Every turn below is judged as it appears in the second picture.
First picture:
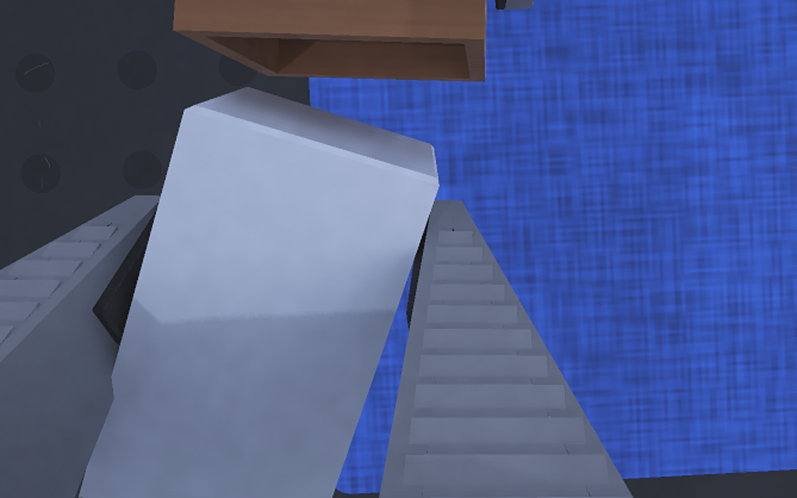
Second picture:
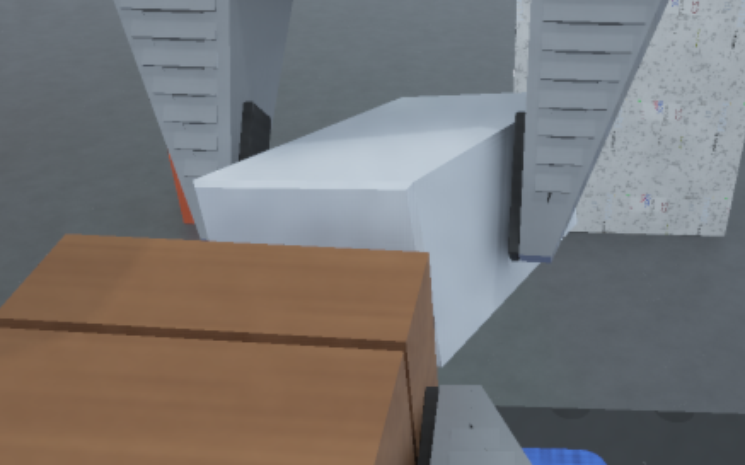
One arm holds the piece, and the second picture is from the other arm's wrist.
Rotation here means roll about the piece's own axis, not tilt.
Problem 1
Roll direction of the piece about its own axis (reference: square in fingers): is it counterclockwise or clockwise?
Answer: counterclockwise
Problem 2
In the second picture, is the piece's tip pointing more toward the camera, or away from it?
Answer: toward
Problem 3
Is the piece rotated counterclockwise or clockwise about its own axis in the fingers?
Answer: counterclockwise
